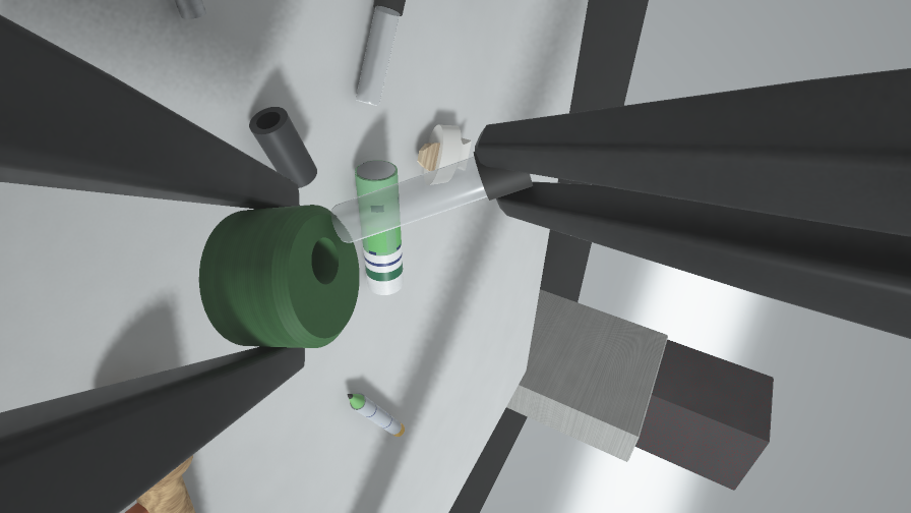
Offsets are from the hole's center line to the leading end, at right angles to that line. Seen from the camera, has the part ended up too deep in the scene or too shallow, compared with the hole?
Too deep
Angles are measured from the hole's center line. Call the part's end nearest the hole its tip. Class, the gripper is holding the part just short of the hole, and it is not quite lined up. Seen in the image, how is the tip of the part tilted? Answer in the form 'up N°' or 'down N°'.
down 15°
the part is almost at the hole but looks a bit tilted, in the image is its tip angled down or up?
its tip is angled down.
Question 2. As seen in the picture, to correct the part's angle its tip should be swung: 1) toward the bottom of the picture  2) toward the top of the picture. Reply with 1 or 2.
2
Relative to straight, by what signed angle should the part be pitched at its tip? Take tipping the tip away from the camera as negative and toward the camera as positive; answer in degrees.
-11°
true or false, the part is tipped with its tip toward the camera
true
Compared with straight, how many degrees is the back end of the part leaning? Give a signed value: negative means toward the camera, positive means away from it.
+11°
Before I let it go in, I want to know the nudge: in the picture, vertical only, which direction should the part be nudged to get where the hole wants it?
Down
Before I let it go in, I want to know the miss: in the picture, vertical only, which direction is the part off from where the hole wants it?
Up
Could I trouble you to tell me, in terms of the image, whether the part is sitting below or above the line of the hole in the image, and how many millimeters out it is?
Above, 8.2 mm
